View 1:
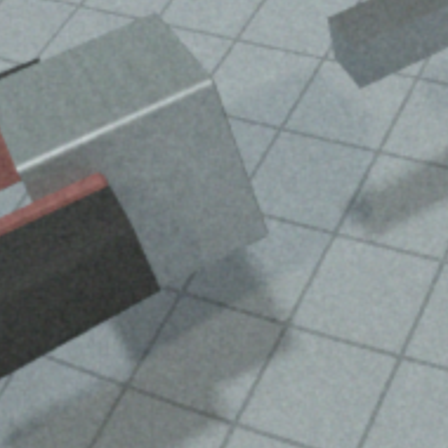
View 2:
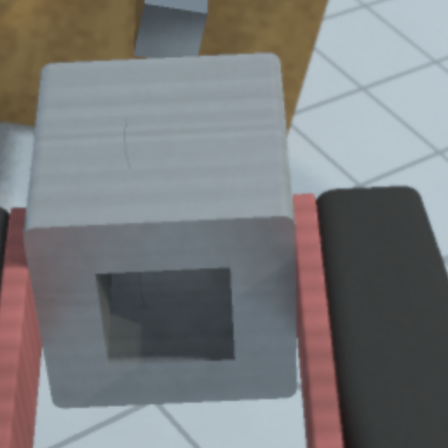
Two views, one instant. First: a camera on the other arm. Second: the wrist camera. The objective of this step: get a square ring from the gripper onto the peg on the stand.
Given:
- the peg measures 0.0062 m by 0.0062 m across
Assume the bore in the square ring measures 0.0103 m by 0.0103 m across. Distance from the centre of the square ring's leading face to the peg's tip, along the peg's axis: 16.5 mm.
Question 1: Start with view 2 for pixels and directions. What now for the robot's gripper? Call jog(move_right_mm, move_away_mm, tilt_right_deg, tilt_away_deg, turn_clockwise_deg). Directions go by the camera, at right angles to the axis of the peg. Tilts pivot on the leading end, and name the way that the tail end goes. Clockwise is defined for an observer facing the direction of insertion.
jog(0.2, -0.9, 0, 0, 14)
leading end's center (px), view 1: [210, 120]
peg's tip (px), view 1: [343, 53]
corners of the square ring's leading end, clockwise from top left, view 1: [154, 8], [214, 77], [271, 238], [207, 155]
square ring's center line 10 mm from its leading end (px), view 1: [127, 159]
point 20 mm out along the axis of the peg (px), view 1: [180, 128]
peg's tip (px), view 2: [170, 34]
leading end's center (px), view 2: [167, 149]
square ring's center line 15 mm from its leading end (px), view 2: [167, 264]
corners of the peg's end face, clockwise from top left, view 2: [144, 3], [207, 13], [195, 65], [133, 55]
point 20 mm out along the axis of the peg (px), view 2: [170, 166]
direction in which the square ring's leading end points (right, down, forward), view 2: [-0.02, -0.67, 0.74]
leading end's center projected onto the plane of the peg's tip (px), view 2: [167, 42]
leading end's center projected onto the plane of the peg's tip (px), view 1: [344, 59]

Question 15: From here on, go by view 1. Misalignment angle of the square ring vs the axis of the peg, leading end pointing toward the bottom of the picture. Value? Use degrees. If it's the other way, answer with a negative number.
0.0
